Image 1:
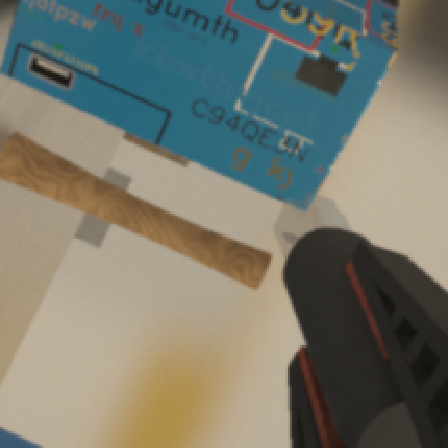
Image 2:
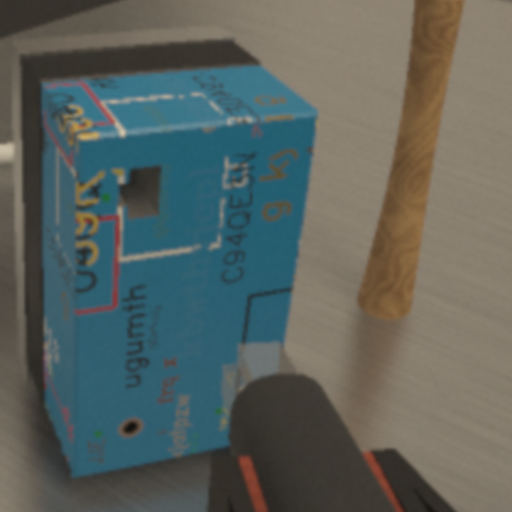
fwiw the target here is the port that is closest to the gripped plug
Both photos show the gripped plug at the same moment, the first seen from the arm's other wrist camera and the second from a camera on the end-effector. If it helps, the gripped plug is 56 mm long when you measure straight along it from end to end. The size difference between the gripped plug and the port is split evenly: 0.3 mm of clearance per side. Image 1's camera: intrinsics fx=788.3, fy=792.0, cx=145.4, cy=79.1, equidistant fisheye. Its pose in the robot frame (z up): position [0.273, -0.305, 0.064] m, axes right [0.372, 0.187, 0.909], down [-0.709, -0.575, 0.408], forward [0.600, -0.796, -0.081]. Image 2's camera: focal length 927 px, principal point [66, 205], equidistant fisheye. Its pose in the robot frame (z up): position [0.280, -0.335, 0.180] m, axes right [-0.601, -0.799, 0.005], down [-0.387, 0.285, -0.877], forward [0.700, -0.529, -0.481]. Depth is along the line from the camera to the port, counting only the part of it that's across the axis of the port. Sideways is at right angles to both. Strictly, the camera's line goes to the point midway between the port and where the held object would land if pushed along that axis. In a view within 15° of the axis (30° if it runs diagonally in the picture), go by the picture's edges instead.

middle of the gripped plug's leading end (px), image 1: [308, 220]
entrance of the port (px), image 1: [320, 76]
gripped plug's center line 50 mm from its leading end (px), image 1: [393, 405]
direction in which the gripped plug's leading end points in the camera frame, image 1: [-0.05, -0.32, 0.95]
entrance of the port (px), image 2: [144, 192]
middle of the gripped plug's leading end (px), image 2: [256, 376]
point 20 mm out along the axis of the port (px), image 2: [178, 239]
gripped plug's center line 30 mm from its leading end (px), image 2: [303, 475]
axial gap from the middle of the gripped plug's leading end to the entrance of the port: 65 mm
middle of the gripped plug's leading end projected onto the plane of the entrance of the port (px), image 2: [126, 187]
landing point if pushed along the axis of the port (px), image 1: [333, 66]

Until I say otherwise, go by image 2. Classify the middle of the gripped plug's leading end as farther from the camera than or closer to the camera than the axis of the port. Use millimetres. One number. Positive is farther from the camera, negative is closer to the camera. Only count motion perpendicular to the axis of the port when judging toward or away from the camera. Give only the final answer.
-4

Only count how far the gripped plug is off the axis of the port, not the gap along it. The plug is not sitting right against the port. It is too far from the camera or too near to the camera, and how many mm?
Too near to the camera, by 4 mm.

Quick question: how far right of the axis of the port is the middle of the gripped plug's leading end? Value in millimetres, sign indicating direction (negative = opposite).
-3

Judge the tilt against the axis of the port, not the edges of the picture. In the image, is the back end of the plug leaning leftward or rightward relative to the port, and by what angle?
Leftward, 4°

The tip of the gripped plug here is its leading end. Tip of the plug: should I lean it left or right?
Left.

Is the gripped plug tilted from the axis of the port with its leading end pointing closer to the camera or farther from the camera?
farther

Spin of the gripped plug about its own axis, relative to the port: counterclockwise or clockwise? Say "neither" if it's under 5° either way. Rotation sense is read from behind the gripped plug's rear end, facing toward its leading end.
neither
